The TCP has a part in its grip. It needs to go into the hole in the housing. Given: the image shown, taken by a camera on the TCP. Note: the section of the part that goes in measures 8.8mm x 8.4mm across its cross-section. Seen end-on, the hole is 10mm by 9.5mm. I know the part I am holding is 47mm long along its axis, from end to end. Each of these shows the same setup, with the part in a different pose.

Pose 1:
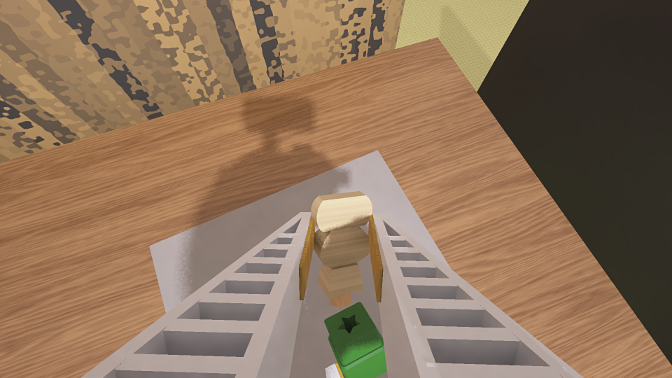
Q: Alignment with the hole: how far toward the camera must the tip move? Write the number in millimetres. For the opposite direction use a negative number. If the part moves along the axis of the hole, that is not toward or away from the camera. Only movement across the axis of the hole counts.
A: 4

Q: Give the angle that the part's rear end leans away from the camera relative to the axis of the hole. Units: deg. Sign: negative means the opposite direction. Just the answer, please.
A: 2

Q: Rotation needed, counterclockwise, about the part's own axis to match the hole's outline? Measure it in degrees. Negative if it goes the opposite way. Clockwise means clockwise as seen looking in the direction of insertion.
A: -3

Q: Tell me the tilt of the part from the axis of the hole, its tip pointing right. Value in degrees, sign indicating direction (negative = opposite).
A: -19

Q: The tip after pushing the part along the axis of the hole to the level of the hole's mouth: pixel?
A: (345, 317)

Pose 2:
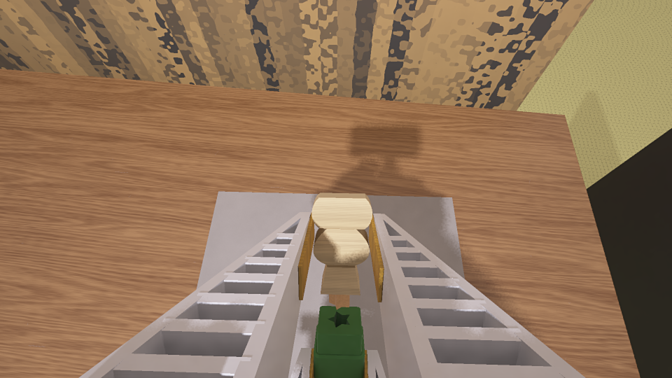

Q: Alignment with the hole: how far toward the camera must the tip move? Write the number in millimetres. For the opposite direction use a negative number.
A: 0

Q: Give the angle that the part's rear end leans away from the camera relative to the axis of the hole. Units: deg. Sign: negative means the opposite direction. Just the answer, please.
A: 0

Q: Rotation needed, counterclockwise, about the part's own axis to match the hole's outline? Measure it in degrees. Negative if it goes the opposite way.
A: 0

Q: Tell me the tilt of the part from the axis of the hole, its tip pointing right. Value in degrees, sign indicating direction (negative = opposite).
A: 0

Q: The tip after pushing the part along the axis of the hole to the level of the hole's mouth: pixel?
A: (339, 319)

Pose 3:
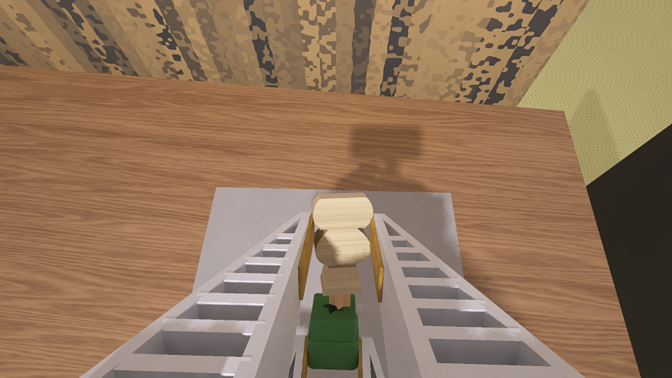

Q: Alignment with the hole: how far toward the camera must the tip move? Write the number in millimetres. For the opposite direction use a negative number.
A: 0

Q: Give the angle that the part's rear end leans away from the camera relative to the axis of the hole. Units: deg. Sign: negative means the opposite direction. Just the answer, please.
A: 0

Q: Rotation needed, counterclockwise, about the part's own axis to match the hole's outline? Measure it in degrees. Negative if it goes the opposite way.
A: -9

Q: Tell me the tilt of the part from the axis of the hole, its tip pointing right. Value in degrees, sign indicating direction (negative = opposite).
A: 0

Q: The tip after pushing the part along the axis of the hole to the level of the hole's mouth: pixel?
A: (340, 306)

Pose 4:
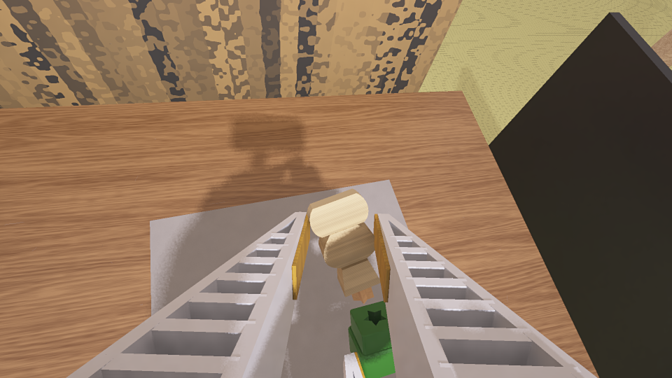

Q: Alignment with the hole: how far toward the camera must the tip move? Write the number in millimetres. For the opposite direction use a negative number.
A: -2

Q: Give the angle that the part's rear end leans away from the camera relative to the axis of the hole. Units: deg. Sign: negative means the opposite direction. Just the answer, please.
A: -4

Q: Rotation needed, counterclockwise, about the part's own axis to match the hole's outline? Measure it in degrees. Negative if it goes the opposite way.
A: 3

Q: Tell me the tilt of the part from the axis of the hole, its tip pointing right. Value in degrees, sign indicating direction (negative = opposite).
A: 11

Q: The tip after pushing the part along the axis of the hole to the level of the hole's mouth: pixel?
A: (365, 319)

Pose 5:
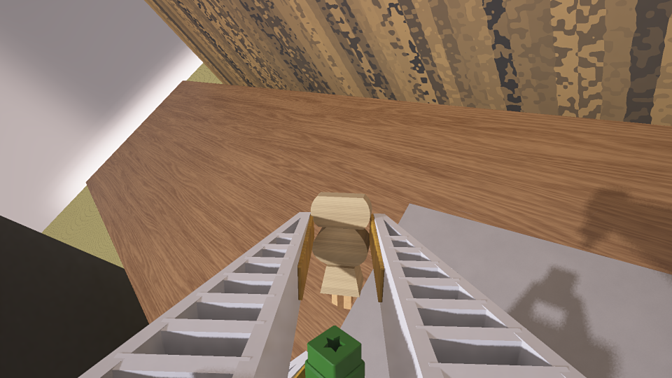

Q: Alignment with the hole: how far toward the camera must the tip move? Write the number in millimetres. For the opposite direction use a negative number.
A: -4

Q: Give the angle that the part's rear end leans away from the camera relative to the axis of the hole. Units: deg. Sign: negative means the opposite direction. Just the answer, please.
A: 0

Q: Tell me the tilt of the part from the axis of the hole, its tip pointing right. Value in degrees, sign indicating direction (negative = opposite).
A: 0

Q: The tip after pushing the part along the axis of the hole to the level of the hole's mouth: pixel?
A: (343, 350)

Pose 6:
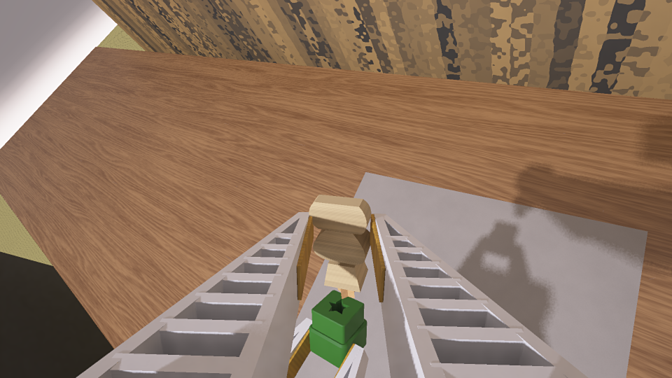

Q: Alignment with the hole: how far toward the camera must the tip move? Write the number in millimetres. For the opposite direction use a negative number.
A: -3

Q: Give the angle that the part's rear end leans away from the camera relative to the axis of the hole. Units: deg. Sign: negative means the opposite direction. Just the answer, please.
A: -9

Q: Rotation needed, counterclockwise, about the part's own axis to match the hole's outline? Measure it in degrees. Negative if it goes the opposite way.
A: -16

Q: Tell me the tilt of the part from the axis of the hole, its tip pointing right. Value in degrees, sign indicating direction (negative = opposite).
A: 4

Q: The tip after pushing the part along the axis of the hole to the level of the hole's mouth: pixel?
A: (348, 310)

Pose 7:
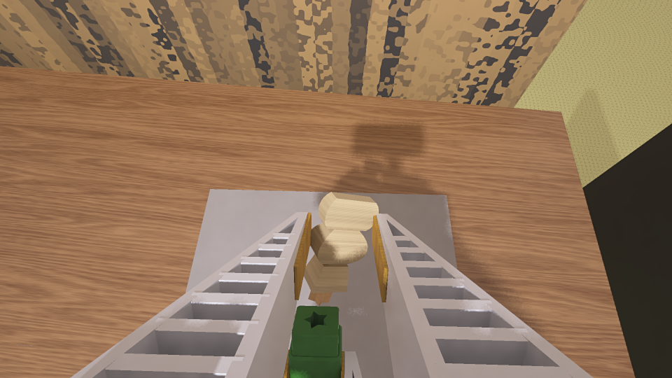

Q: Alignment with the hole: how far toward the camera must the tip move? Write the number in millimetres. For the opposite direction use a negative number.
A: 5

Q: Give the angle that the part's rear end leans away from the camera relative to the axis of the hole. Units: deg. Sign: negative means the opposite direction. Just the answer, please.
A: -2

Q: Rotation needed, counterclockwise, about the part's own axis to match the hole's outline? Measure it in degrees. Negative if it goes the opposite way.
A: -26

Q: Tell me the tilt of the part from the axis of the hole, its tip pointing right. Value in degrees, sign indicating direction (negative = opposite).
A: -17

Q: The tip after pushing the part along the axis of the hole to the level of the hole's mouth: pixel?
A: (318, 311)

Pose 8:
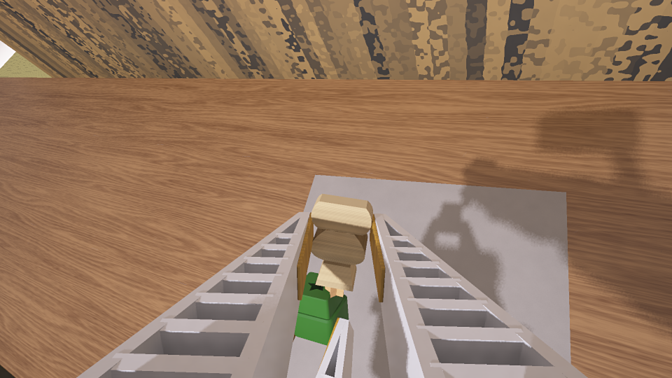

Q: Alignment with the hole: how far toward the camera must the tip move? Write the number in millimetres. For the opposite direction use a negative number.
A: -7

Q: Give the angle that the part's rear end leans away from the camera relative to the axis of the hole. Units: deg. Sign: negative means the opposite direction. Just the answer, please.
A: -13

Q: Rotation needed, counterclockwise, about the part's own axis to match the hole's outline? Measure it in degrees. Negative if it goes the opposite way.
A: -14

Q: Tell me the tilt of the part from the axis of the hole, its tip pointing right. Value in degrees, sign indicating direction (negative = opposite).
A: -7

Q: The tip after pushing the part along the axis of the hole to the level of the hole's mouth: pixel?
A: (335, 293)
